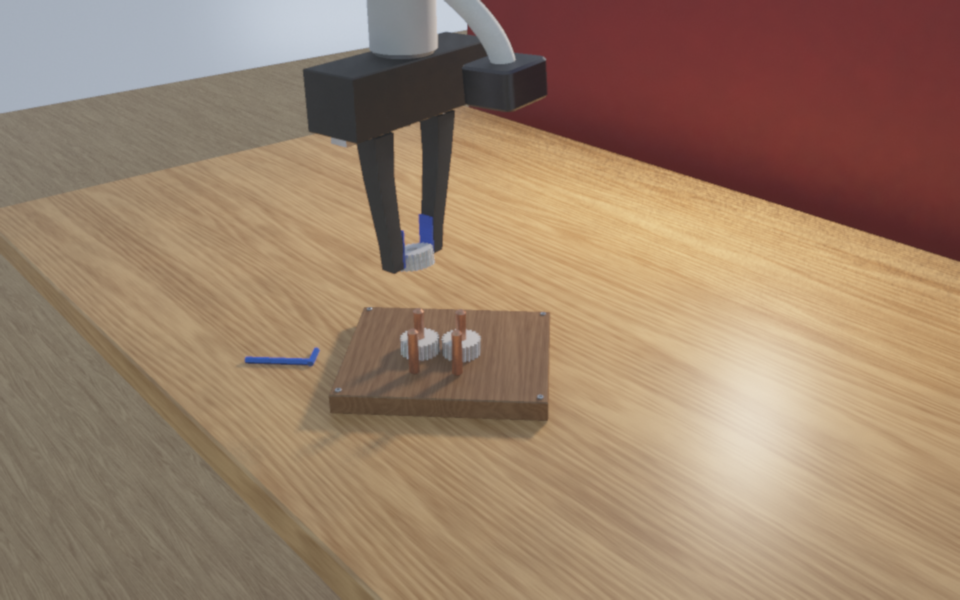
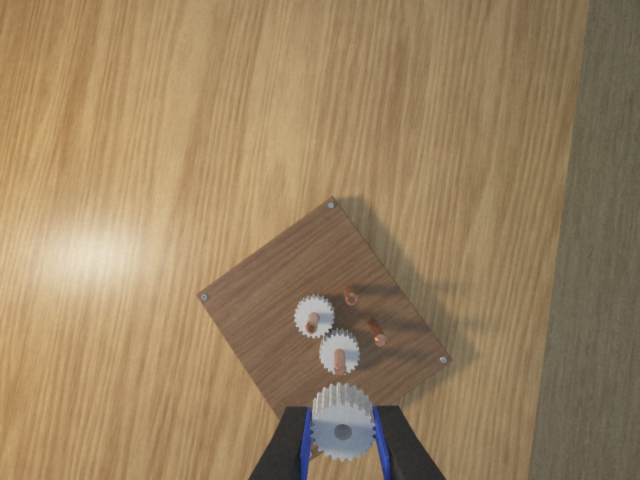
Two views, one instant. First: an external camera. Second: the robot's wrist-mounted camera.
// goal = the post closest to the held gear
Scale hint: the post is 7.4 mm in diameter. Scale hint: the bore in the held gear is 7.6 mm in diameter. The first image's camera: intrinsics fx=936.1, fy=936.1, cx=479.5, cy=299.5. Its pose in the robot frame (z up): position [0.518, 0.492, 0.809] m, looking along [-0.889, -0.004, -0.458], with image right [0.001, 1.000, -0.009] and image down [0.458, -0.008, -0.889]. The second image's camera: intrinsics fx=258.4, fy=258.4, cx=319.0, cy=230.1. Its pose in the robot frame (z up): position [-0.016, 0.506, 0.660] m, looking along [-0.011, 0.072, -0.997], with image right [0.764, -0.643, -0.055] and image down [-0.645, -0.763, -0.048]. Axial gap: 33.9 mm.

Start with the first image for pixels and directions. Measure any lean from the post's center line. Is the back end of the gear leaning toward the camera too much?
No
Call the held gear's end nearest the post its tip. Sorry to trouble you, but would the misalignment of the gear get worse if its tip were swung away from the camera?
No
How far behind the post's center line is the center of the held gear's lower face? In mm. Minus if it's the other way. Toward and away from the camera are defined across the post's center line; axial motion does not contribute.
1
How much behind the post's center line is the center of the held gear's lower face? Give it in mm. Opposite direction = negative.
1
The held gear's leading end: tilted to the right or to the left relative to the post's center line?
right
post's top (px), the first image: [418, 309]
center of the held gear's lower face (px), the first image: [415, 264]
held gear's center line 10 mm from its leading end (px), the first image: [412, 251]
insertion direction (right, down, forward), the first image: [0.01, 0.89, 0.46]
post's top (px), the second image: [340, 370]
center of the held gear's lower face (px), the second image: [342, 409]
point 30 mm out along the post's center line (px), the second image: [342, 401]
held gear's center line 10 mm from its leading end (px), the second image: [342, 429]
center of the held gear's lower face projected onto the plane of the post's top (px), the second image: [340, 372]
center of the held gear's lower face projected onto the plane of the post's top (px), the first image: [417, 308]
